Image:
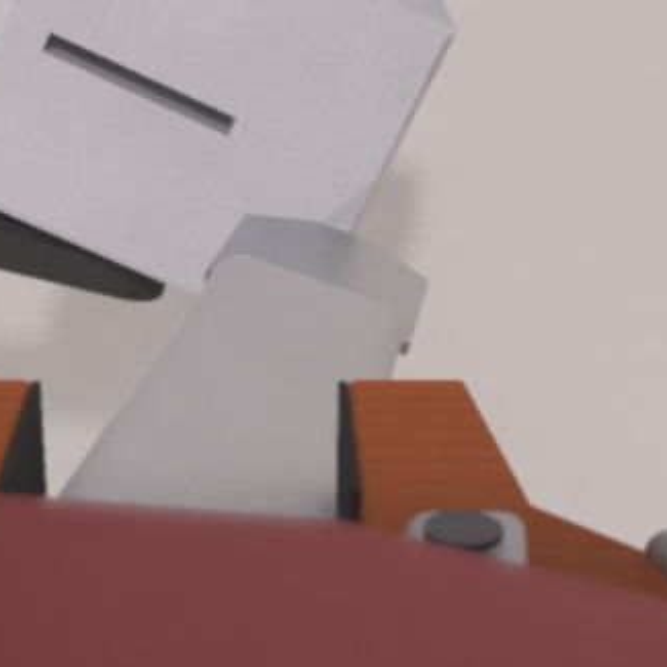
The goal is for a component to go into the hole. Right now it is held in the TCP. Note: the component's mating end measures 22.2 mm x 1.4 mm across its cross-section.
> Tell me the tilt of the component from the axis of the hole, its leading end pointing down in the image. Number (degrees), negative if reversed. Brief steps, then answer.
Leading end at (344, 234)
50 mm back along its center line: (275, 377)
If it were straight, that would be at (360, 397)
The difference has a component of 16.8 px up in the image
At about 10.06 px/mm, that's 16.8 / 10.06 = 1.7 mm
Its back end leans asin(1.7 / 50) = 2° that way, so its leading end points down in the image
Final answer: +2

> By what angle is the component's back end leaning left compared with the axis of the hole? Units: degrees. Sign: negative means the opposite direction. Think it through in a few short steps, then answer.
Leading end at (344, 234)
50 mm back along its center line: (275, 377)
If it were straight, that would be at (360, 397)
The difference has a component of 85.0 px left
At about 10.85 px/mm, that's 85.0 / 10.85 = 7.8 mm
Its back end leans asin(7.8 / 50) = 9° that way, so its leading end points right
Final answer: +9

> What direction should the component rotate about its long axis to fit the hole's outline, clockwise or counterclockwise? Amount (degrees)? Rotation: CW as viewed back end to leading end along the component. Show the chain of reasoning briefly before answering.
Across its leading end, its midline runs from (317, 224) to (371, 244)
Matched to the hole, that would run from (318, 221) to (370, 247)
So it's rolled about 7° counterclockwise
Final answer: 7° clockwise

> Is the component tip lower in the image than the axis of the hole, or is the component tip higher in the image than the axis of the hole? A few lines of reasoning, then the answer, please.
Leading end at (344, 234), hole at (140, 84)
Gap along the axis ≈ 0.9 mm
Pushed straight in, it lands at (344, 231)
Its miss has a component of 146.4 px down in the image
Scale that way ≈ 8.45 px/mm
Offset = 146.4 / 8.45 = 17.3 mm
Final answer: lower

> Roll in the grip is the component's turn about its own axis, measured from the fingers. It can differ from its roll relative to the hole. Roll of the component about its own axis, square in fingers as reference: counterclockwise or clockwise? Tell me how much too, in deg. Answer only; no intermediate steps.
18° clockwise

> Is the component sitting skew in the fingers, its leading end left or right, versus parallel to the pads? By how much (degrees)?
10° right

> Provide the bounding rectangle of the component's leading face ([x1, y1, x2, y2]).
[316, 221, 372, 246]

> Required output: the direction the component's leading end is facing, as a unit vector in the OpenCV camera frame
[0.17, -0.40, 0.90]

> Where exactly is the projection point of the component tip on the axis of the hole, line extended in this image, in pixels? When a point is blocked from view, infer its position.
(139, 86)
